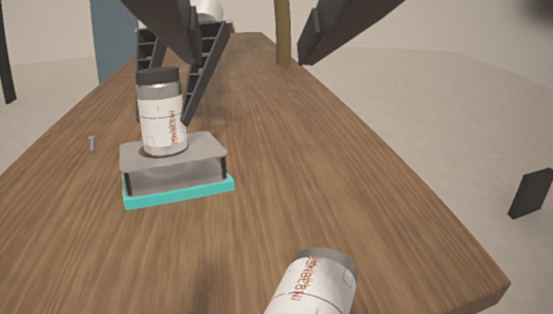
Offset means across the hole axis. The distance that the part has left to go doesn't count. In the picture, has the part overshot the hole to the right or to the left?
It has overshot to the right.
